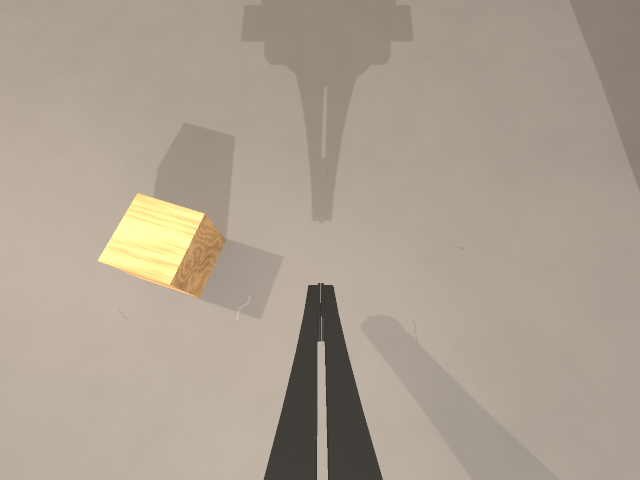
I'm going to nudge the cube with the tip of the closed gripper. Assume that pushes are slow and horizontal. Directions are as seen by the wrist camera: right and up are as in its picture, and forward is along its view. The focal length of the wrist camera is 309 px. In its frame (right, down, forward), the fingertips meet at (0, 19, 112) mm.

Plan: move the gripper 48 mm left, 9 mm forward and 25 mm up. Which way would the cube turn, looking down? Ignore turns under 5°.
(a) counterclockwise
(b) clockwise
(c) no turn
a

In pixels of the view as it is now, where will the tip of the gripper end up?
(197, 224)

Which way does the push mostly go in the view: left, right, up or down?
left

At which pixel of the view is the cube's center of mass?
(170, 248)

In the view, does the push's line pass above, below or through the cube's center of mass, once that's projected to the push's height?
Above it
